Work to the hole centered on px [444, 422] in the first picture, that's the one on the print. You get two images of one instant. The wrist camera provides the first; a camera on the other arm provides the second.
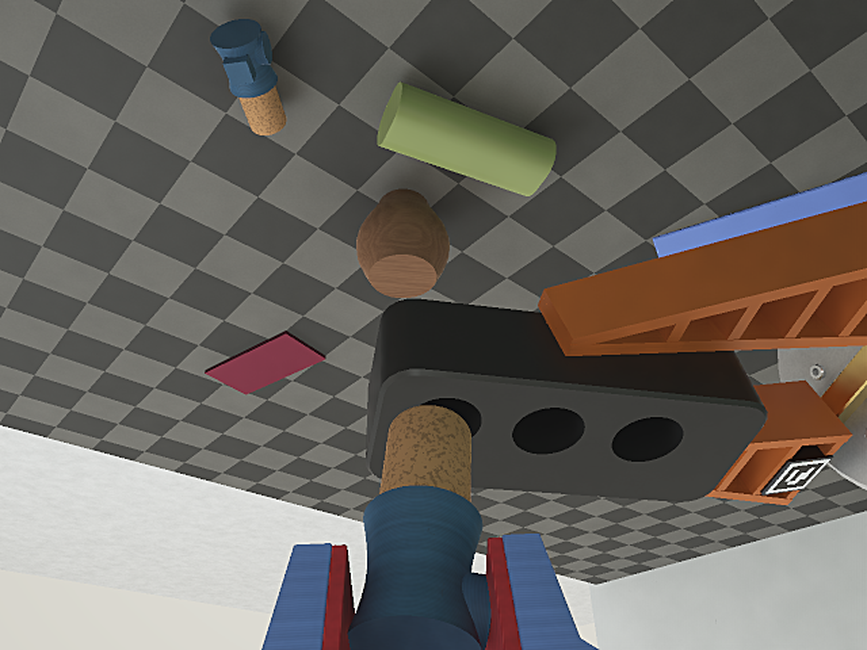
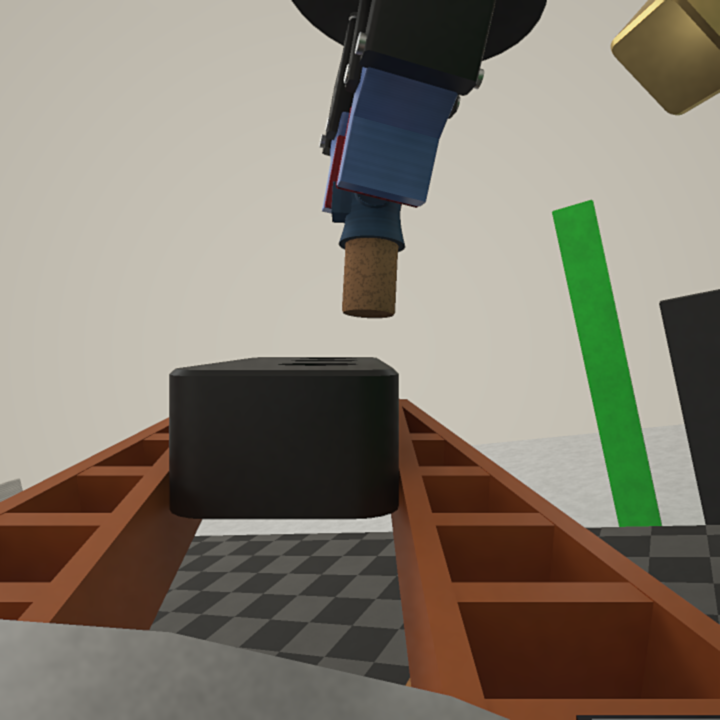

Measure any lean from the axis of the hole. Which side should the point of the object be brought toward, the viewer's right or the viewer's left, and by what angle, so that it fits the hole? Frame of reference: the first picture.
The viewer's left, 5.9°
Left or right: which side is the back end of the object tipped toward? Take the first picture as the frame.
Left
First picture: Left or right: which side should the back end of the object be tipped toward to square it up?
Right
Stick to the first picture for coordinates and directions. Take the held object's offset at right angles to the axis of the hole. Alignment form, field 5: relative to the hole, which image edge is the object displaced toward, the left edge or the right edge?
Left edge
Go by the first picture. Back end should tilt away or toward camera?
away
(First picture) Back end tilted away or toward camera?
toward
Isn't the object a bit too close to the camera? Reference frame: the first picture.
Yes
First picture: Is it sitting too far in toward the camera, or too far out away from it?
Too far in toward the camera
